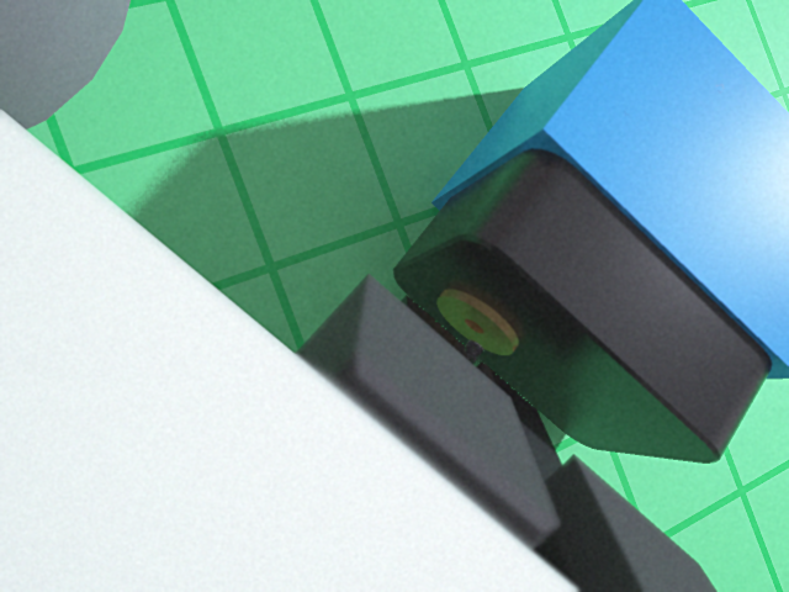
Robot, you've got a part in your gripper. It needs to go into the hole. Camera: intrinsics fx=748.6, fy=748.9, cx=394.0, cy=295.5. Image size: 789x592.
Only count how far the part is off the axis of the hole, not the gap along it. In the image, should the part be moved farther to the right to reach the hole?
No
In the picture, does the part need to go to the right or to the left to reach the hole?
It needs to go to the left.
